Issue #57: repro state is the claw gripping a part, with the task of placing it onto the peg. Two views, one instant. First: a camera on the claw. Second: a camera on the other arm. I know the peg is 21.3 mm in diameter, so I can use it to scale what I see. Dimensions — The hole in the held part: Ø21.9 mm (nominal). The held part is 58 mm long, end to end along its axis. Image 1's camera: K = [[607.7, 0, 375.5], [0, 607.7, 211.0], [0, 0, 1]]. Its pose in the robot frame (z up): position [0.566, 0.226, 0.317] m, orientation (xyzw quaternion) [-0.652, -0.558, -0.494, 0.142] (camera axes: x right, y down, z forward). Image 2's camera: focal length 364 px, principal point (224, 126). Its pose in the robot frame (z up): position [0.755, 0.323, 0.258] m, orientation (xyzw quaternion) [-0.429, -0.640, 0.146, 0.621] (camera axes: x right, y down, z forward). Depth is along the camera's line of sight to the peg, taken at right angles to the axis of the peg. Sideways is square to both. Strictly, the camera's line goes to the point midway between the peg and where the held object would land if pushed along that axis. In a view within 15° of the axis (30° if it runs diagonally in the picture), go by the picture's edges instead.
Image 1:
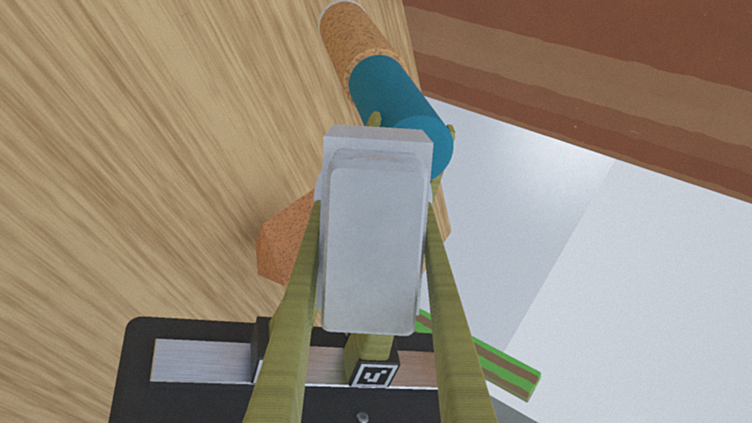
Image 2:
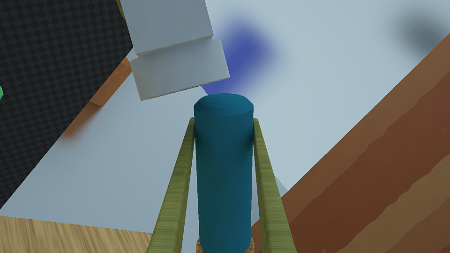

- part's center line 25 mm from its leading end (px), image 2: (165, 12)
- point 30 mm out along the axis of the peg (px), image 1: (449, 207)
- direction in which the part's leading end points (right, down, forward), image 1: [0.00, -0.22, 0.97]
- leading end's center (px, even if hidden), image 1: (373, 190)
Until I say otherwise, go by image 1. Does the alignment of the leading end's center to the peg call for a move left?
no
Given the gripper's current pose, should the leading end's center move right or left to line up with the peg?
right
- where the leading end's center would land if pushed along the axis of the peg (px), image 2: (186, 109)
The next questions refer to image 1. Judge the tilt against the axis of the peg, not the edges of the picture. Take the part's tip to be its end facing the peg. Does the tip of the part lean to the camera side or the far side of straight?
It leans to the far side, by 20°.
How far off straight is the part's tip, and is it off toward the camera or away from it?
20°, away from the camera
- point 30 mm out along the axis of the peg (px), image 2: (222, 11)
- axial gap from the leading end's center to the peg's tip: 6.9 mm
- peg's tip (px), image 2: (223, 100)
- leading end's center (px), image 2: (185, 89)
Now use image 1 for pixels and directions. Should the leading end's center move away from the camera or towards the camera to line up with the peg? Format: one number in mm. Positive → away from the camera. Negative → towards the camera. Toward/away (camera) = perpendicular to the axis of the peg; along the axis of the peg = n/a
-0.3
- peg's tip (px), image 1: (418, 154)
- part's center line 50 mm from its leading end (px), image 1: (372, 241)
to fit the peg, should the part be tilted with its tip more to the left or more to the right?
left
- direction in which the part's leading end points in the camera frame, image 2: [0.25, 0.96, 0.12]
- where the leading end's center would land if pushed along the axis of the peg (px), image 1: (368, 179)
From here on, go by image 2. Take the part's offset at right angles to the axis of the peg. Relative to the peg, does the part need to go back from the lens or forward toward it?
Back from the lens, 9.1 mm.
